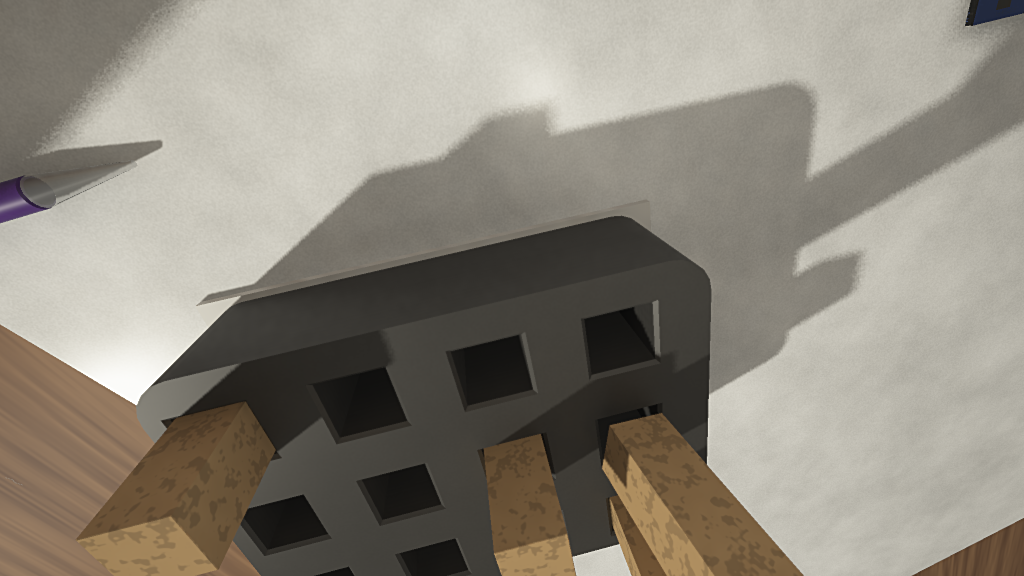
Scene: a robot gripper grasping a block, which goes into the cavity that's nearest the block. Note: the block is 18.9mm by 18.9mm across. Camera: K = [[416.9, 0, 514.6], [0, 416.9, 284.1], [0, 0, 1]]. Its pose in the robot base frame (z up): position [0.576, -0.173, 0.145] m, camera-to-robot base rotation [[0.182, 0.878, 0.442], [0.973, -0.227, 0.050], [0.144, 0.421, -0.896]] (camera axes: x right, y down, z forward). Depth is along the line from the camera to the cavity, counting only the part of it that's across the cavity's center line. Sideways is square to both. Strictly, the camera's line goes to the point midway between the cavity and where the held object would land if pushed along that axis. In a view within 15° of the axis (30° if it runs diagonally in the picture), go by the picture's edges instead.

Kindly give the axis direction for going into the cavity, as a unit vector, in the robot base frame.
[0.00, 0.00, -1.00]
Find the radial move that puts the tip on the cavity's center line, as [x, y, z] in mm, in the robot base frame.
[1.5, 1.0, 0.0]
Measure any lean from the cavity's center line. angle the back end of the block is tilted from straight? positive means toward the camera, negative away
-6°
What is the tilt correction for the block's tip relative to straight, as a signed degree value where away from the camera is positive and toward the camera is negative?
+6°
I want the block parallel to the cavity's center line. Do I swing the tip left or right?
right
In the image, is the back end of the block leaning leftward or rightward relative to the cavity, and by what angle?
Rightward, 8°
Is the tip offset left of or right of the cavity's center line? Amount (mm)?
left, 0.5 mm
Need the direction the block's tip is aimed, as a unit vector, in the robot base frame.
[-0.06, -0.16, -0.99]
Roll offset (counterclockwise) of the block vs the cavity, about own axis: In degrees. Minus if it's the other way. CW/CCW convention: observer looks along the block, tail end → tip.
-12
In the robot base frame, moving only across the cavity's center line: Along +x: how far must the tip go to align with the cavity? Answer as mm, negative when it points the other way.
1.5
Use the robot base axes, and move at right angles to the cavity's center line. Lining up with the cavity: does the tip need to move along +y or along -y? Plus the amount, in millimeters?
+y, 1.0 mm
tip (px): (631,440)
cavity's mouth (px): (630,436)
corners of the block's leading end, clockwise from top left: (609,425), (661,412), (651,454), (601,467)
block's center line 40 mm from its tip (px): (720,563)
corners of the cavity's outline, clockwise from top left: (598,421), (658,406), (660,450), (604,464)
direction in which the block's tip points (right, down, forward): [-0.31, -0.43, 0.85]
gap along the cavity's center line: 3.0 mm
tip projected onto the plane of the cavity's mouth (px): (627,433)
